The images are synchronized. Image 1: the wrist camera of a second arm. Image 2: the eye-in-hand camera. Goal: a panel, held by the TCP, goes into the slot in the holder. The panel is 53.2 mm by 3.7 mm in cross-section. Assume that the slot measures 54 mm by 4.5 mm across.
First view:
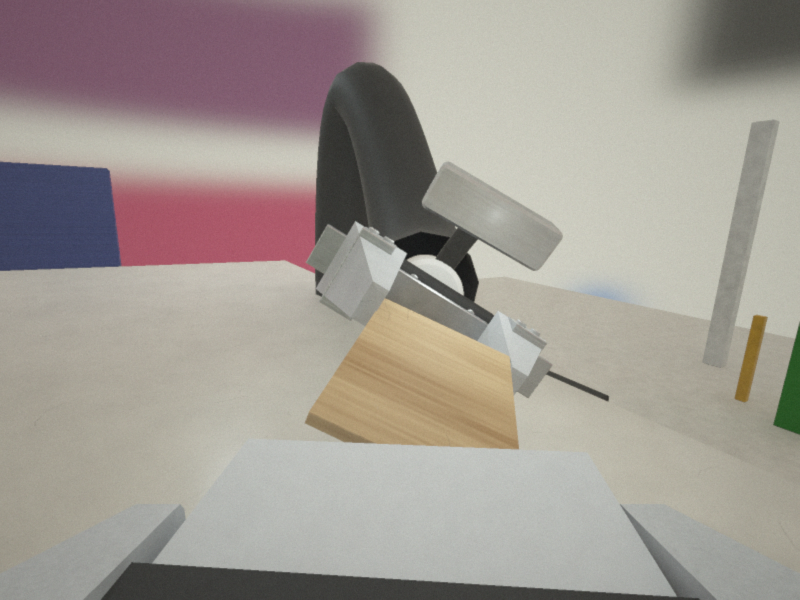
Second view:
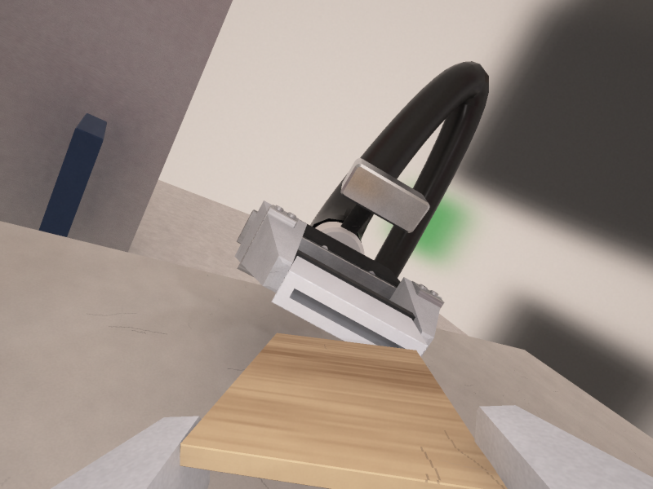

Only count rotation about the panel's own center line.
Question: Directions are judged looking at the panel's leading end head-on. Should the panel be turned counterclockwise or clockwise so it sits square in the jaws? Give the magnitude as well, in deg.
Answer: 8.4° clockwise
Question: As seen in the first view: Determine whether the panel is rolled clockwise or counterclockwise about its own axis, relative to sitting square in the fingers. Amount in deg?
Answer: 8.4° counterclockwise
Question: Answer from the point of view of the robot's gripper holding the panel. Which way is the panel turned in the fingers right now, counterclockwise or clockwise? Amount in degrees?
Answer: 8.4° clockwise
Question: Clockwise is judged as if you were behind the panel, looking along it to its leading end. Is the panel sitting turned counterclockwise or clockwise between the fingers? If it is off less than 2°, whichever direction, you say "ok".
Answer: clockwise
